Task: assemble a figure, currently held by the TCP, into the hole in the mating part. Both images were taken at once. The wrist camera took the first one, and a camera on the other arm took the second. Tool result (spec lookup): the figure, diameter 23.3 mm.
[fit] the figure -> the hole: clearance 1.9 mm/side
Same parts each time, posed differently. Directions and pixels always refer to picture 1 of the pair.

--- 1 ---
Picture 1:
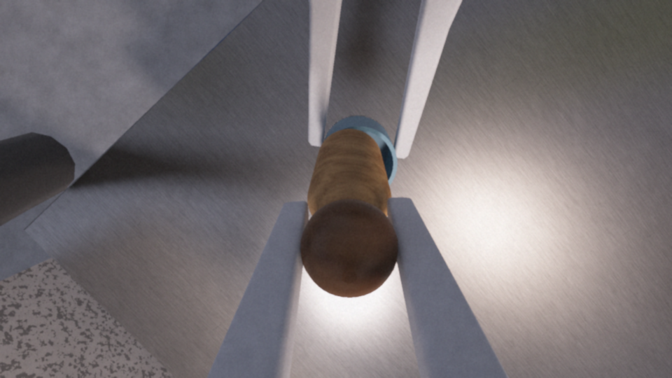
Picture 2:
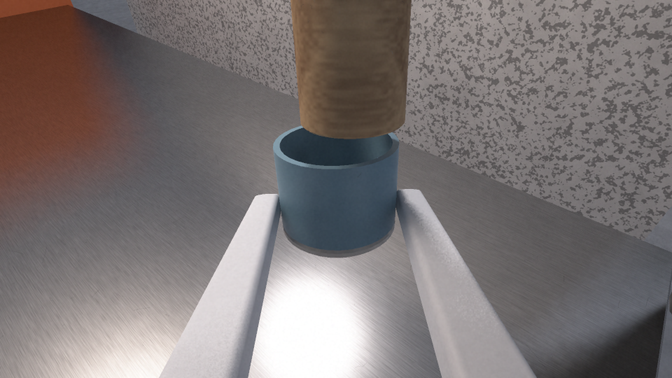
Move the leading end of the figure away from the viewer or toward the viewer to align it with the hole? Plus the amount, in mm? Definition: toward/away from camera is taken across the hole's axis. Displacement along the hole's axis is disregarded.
Away, 4.1 mm
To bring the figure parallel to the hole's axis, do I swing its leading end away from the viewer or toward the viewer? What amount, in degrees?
Away, 1°
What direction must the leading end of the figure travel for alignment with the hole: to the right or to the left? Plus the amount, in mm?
Right, 3.1 mm
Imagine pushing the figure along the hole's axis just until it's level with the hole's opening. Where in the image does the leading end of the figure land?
(349, 155)
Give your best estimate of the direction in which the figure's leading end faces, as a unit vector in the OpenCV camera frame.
[0.02, -0.38, 0.93]

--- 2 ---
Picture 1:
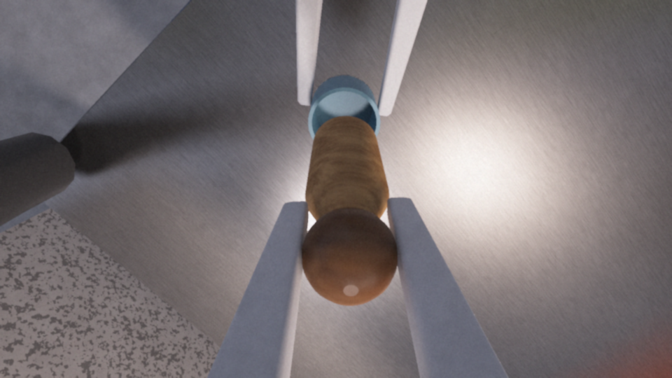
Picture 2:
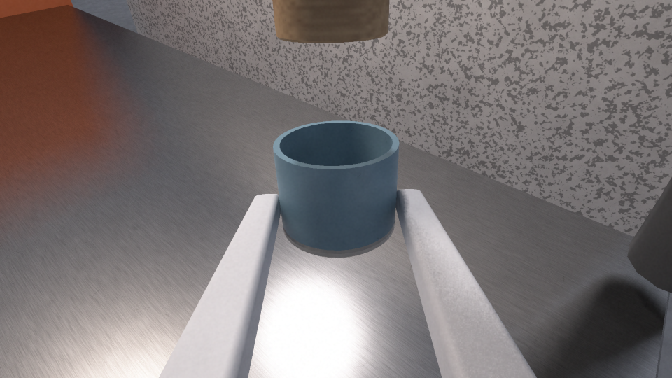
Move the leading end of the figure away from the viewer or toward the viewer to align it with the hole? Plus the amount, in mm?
0.0 mm
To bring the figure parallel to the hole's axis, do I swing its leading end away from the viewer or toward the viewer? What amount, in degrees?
0°
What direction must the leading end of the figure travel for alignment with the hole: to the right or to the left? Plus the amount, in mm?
0.0 mm
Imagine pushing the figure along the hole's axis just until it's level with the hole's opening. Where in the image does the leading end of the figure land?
(344, 123)
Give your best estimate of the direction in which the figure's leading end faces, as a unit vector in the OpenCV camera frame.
[-0.01, -0.49, 0.87]

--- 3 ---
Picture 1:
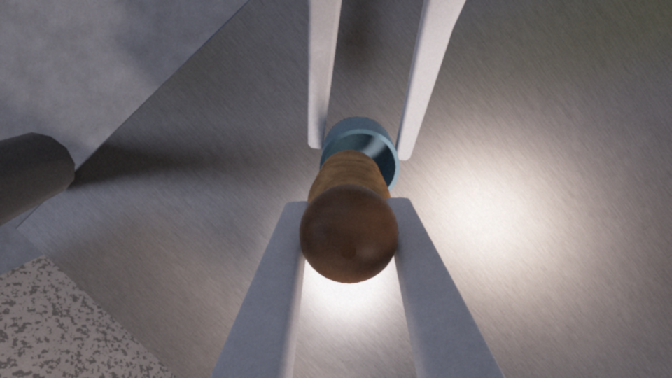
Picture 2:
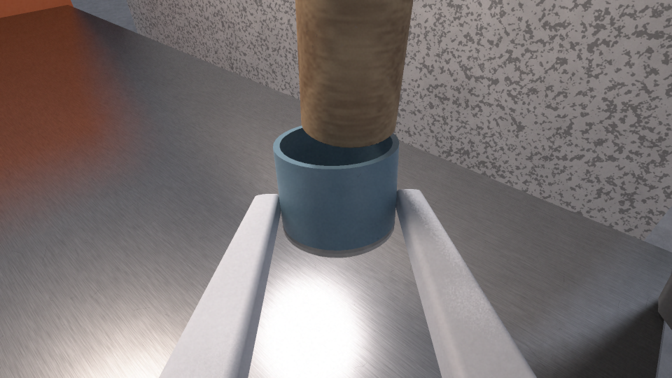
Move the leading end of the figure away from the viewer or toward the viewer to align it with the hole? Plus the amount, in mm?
Toward, 3.4 mm
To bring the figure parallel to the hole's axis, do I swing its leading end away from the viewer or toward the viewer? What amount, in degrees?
Toward, 11°
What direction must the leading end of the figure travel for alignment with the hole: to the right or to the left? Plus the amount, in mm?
Right, 4.1 mm
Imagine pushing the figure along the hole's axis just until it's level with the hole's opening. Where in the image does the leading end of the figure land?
(349, 177)
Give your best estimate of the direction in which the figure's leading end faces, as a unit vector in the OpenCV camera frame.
[0.03, -0.19, 0.98]
